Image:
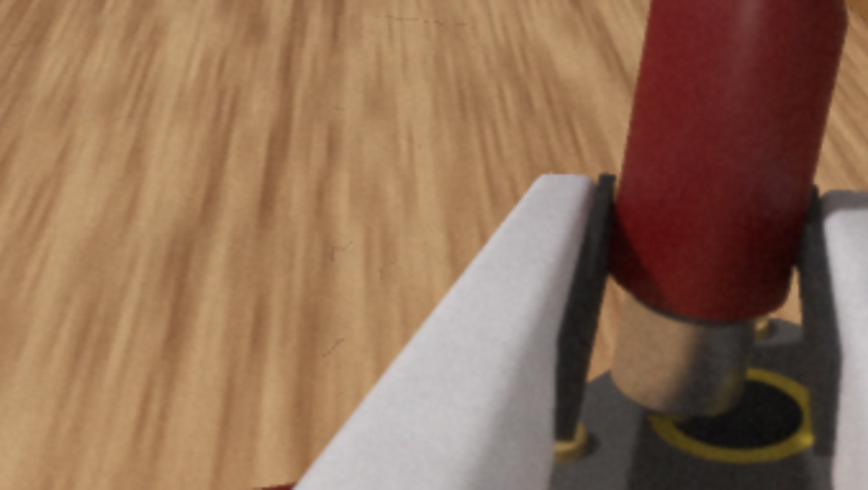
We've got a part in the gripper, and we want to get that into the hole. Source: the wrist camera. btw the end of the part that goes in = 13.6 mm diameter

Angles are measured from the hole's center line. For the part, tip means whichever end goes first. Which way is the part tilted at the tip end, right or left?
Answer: Left
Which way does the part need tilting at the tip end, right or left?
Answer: Right
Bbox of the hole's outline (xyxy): [667, 376, 803, 450]
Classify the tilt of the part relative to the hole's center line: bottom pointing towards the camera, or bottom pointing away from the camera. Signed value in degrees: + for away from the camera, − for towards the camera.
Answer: -1
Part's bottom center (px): (673, 397)
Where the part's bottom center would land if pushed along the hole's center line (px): (672, 412)
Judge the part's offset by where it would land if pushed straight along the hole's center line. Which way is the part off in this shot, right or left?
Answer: It's off to the left.
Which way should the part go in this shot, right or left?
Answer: It should go right.
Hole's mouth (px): (735, 412)
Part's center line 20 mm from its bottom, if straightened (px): (682, 218)
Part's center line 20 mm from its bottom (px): (708, 220)
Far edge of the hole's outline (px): (736, 377)
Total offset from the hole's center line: 6 mm
